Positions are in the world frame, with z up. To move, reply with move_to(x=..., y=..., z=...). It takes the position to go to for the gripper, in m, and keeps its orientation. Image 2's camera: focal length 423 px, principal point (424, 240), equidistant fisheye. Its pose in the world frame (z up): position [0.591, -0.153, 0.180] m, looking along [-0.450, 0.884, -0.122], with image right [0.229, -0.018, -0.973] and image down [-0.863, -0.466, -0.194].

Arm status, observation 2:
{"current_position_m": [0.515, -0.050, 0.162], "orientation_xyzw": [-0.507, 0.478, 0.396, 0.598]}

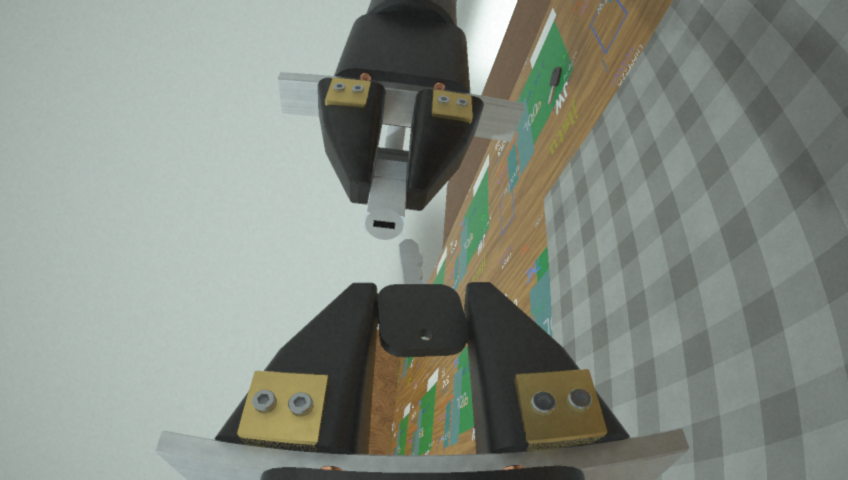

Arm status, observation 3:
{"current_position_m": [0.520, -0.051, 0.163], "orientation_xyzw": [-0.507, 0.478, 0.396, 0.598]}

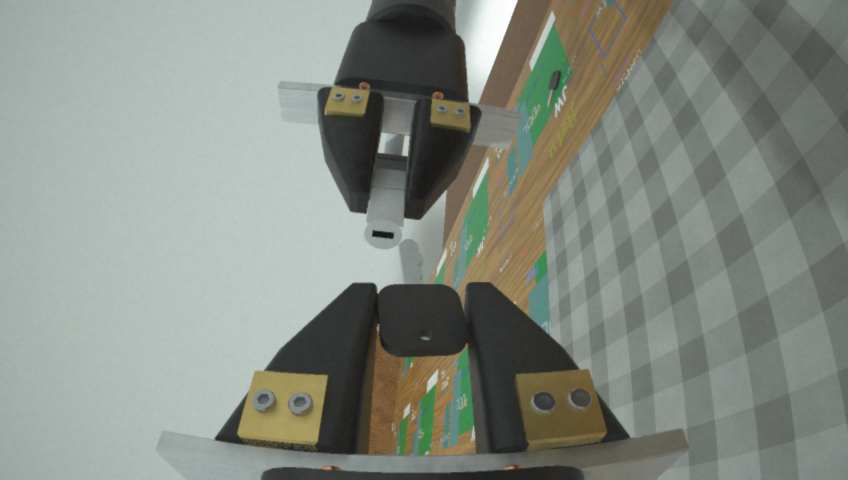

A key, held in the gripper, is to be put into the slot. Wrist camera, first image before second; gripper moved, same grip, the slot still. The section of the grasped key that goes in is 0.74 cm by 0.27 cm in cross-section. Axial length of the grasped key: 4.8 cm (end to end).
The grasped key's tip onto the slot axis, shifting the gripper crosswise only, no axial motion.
move_to(x=0.519, y=-0.051, z=0.172)

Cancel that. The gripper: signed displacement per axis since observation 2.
[0.005, -0.001, 0.001]

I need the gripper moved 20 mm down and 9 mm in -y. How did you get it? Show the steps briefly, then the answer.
Now at [0.520, -0.051, 0.163]
Move by [0.000, -0.009, -0.020]
x: 0.520 + 0.000 = 0.520
y: -0.051 - 0.009 = -0.060
z: 0.163 - 0.020 = 0.143
Final answer: move_to(x=0.520, y=-0.060, z=0.143)
